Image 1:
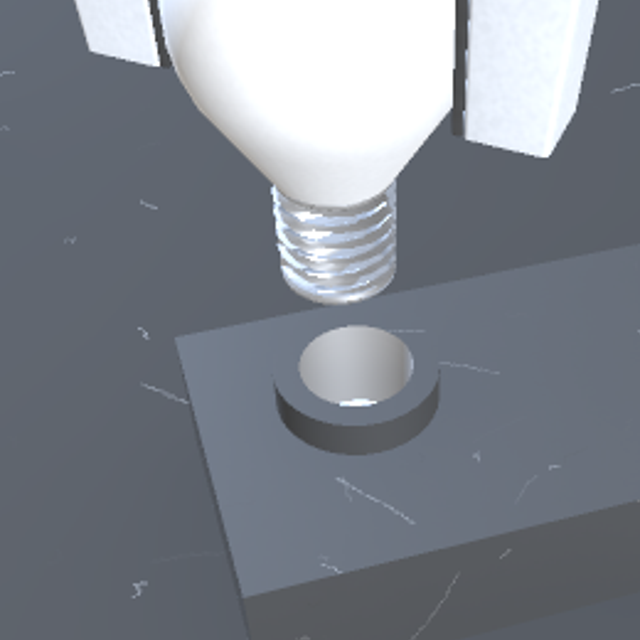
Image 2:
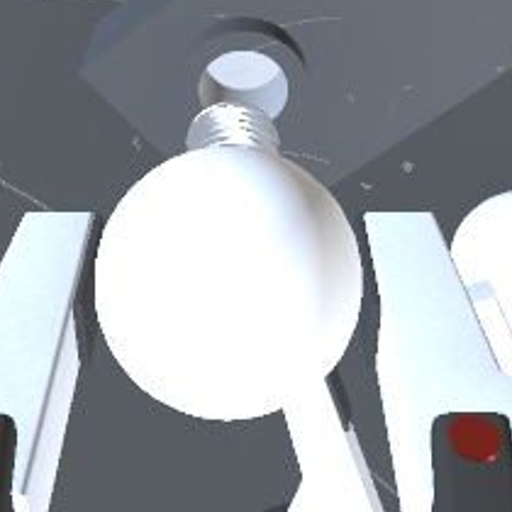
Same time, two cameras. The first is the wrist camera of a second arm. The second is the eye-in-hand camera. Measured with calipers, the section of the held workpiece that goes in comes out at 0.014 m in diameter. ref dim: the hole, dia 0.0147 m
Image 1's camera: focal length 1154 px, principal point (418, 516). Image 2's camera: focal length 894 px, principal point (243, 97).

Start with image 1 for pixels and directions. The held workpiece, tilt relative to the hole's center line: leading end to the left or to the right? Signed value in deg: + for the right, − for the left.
-0.1
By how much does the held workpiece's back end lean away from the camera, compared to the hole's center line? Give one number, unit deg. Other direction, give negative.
+0.7
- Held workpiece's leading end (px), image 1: (339, 269)
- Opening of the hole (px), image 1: (356, 364)
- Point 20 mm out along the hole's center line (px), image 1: (349, 238)
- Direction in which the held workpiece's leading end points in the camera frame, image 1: [-0.01, 0.63, 0.77]
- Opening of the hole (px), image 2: (243, 90)
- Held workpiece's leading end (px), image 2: (232, 139)
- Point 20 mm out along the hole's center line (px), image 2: (243, 156)
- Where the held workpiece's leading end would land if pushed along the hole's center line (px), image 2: (233, 91)
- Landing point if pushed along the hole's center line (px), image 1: (344, 361)
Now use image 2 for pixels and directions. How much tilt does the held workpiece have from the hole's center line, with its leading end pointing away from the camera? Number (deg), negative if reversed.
+0.7
